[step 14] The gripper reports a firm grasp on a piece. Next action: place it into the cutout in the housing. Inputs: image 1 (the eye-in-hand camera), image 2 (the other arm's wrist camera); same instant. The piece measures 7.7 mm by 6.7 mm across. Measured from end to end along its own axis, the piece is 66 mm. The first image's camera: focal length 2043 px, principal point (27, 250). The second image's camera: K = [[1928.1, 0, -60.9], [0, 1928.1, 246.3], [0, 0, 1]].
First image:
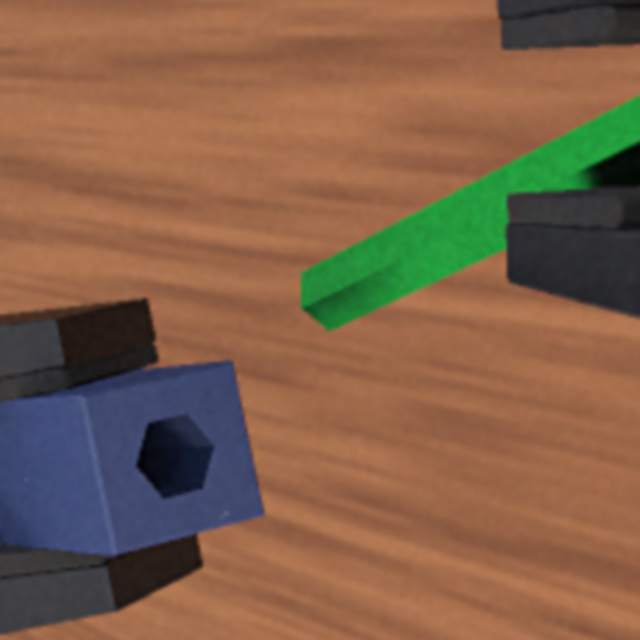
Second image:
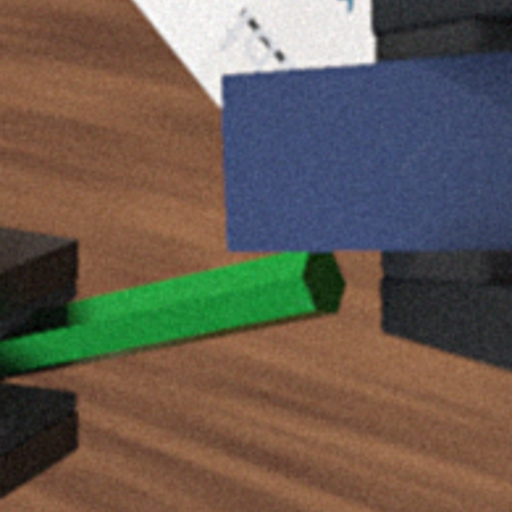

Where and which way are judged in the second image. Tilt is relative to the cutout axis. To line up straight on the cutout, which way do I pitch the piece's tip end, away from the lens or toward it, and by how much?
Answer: Away from the lens, 9°

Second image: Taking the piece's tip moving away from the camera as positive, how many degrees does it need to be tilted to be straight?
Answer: 9°

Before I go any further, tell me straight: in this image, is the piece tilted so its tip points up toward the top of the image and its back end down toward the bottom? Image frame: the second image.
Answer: Yes

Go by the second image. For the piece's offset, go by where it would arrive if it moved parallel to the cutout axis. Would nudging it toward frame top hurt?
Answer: No

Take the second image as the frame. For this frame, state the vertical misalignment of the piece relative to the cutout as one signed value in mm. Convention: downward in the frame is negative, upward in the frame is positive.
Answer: -11.8 mm

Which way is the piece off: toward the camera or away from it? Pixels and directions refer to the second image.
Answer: Away from the camera, 19.0 mm.

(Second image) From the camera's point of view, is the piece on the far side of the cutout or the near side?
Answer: The far side
